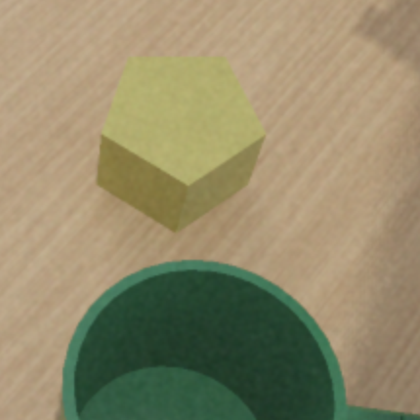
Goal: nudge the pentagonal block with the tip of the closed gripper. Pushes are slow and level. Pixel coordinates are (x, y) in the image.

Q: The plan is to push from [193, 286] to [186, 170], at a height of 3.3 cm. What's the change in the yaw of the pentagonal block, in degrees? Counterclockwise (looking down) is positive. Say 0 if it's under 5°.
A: 0

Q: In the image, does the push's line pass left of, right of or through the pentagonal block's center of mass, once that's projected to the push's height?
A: Through it

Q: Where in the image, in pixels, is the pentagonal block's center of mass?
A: [176, 138]

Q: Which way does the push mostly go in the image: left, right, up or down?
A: up
